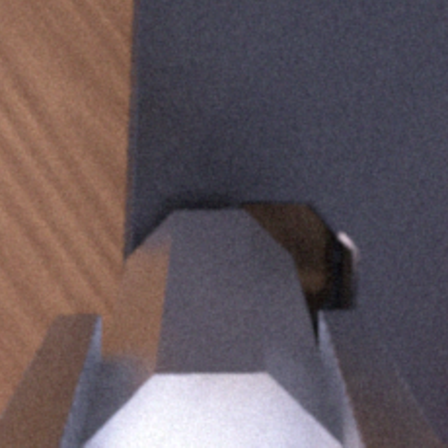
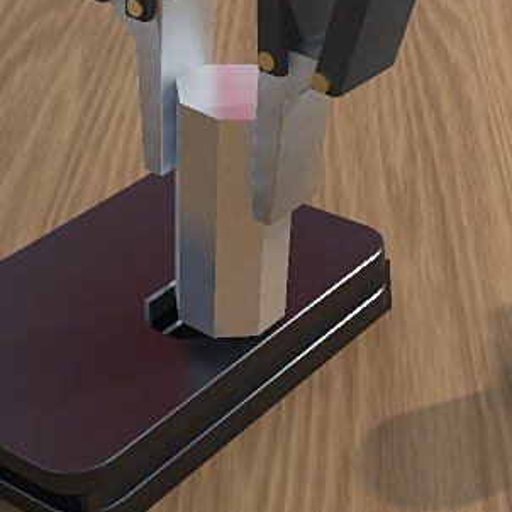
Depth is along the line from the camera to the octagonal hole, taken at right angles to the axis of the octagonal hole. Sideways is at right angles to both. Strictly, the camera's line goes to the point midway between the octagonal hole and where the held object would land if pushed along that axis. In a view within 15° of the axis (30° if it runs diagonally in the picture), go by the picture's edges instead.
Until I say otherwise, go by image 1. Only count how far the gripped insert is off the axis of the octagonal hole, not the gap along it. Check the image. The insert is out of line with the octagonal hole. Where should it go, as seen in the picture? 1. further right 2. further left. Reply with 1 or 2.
1
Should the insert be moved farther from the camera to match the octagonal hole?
Yes
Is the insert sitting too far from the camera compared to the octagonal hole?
No
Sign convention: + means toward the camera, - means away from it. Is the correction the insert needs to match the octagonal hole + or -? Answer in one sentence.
The correction is -.
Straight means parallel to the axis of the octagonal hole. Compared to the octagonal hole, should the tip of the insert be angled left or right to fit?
Left.
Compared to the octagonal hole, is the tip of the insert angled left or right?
Right.
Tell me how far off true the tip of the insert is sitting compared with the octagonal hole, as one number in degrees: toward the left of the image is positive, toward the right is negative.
-8°
